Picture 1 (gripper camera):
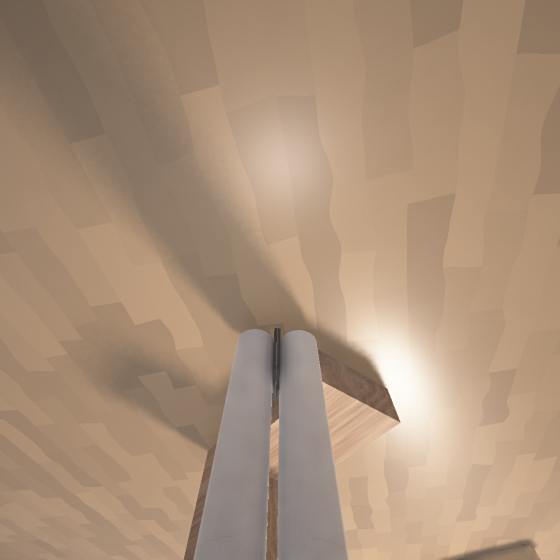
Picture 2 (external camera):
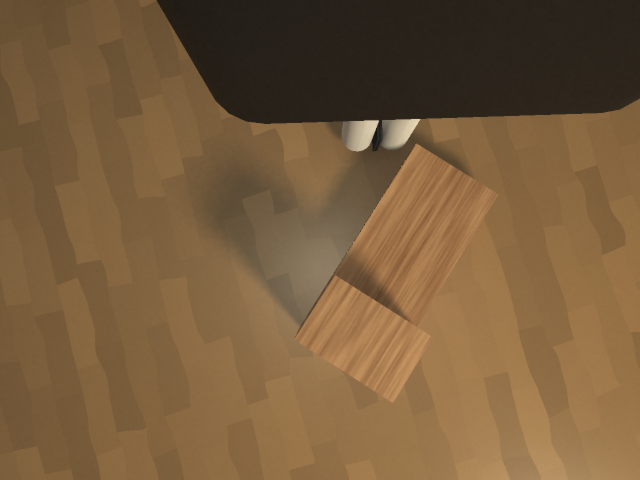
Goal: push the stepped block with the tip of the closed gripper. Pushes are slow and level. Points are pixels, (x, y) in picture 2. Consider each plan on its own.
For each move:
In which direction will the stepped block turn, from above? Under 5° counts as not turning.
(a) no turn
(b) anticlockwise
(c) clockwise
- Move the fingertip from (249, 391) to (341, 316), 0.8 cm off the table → a
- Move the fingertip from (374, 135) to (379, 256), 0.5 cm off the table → c
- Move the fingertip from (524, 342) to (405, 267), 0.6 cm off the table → b
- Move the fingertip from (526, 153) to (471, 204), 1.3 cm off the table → a
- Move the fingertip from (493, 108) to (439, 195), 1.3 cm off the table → a
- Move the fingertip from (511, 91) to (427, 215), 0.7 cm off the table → a
